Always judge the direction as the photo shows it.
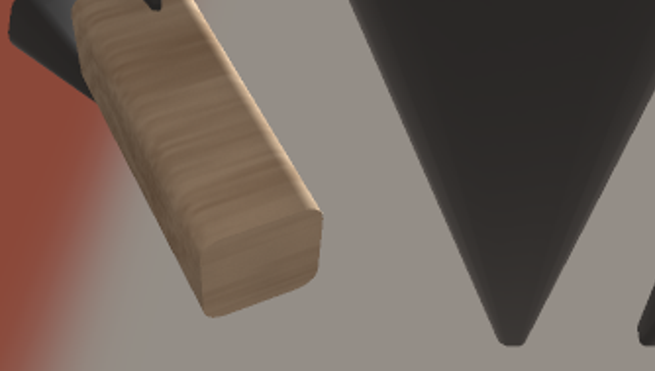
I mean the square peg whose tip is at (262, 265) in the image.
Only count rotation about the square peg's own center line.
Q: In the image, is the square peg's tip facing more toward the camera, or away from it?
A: Toward

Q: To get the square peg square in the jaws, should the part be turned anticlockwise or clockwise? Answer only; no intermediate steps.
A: Clockwise
